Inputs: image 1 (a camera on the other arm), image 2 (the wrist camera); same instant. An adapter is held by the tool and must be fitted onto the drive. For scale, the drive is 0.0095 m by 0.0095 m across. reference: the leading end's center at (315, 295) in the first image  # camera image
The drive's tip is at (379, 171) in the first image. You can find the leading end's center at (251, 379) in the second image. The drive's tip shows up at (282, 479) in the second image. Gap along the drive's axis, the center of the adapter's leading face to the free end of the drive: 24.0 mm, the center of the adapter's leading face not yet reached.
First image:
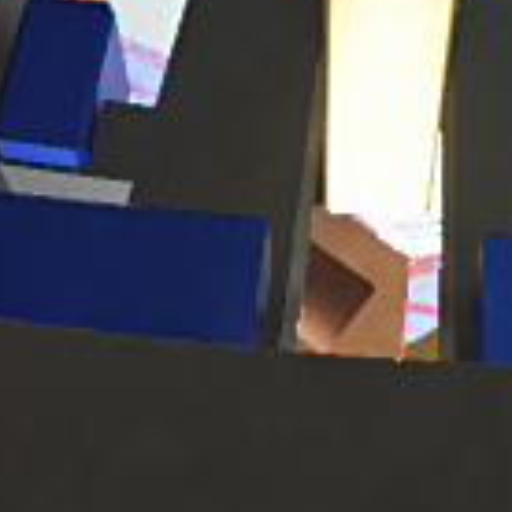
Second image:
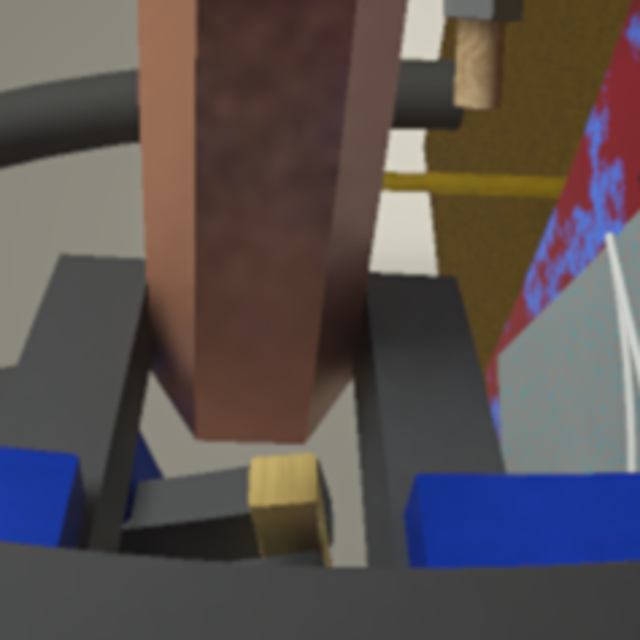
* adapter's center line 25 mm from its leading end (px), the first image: (306, 349)
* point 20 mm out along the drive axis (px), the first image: (371, 278)
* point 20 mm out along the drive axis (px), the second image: (261, 372)
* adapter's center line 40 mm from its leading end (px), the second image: (270, 50)
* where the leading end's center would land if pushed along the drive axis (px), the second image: (279, 511)
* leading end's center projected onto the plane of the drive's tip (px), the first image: (313, 169)
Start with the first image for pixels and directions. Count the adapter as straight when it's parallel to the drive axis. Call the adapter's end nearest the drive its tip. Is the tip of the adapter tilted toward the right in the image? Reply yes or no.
yes
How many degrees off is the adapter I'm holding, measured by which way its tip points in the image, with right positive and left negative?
3.6°
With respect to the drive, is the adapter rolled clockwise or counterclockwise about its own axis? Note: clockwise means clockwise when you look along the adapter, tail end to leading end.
counterclockwise
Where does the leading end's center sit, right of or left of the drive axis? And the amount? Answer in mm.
left, 6 mm
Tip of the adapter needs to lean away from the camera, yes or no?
Yes
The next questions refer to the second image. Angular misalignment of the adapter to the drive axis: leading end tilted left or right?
left
